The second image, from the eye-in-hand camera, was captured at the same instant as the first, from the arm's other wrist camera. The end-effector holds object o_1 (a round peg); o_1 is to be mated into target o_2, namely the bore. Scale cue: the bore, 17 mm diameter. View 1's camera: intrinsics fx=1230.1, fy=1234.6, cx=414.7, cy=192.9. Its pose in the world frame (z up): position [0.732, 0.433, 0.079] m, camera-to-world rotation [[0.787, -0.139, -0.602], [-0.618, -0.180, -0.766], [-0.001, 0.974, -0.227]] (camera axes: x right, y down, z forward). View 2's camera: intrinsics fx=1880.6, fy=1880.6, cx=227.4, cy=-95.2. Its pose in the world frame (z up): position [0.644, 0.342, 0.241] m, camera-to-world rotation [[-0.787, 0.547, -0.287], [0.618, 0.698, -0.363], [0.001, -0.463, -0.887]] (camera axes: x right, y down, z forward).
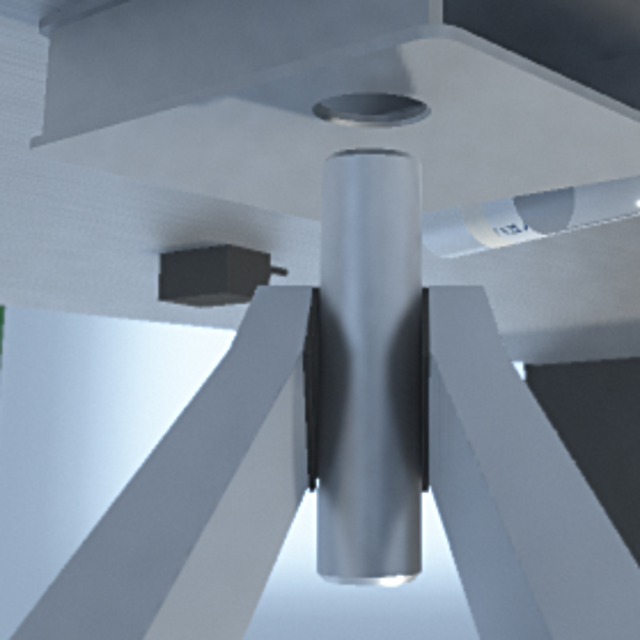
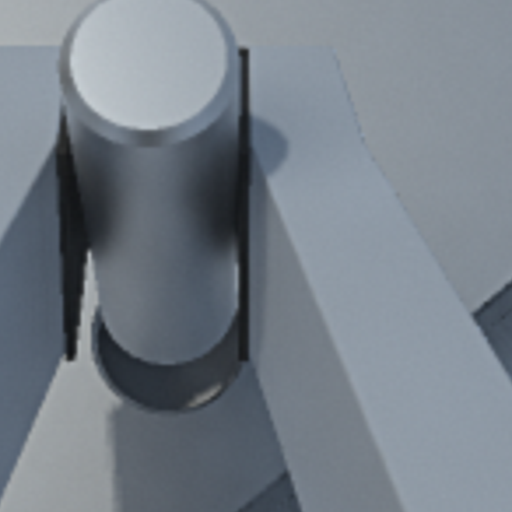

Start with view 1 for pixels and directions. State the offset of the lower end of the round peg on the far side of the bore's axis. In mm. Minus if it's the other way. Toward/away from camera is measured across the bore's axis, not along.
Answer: 2
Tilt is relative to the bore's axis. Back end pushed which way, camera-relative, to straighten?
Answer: Toward the camera.
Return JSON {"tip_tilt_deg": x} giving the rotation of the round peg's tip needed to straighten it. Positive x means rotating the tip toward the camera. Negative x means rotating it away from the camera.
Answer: {"tip_tilt_deg": -3}
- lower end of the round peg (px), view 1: x=371, y=157
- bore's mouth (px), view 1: x=371, y=111
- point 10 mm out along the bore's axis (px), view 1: x=371, y=174
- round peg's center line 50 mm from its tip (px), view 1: x=369, y=490
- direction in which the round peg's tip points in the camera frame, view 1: [0.00, -0.98, 0.17]
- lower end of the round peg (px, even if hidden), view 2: x=168, y=300
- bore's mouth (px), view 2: x=169, y=335
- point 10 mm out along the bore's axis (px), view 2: x=167, y=311
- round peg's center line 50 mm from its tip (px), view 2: x=153, y=118
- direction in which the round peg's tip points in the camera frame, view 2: [0.00, 0.51, 0.86]
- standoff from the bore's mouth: 7 mm
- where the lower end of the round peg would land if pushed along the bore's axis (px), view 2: x=170, y=316
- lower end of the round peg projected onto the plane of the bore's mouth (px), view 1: x=372, y=115
